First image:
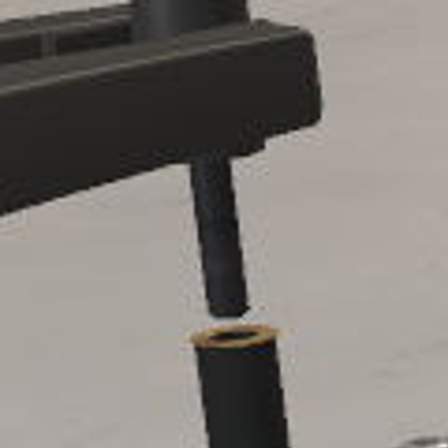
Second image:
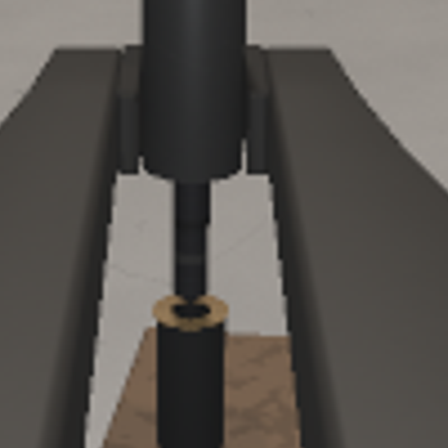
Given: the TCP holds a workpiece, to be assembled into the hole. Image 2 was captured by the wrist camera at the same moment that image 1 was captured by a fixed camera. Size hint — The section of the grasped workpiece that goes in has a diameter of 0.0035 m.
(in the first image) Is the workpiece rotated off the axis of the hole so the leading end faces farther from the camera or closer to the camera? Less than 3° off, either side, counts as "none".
none
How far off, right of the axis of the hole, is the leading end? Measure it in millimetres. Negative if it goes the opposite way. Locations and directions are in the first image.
-0.2
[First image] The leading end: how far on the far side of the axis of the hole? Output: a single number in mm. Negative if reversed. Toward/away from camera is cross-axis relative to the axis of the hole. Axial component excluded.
-0.1
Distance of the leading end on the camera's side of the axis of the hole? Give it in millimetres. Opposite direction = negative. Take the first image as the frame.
0.1
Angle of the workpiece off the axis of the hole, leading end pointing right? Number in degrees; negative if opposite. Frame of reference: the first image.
0
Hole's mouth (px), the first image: (234, 336)
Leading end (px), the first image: (229, 316)
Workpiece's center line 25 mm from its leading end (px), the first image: (190, 17)
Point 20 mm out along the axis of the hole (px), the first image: (202, 99)
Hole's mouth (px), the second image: (190, 310)
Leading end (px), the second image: (190, 295)
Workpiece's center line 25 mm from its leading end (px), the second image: (193, 53)
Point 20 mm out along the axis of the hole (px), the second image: (190, 121)
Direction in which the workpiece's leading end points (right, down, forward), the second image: [-0.01, 0.94, 0.34]
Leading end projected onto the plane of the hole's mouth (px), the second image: (190, 311)
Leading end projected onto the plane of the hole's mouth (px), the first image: (232, 336)
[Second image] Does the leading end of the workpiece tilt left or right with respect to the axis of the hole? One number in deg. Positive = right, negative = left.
-1
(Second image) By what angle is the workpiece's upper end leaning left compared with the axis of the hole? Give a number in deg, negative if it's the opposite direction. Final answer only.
-1
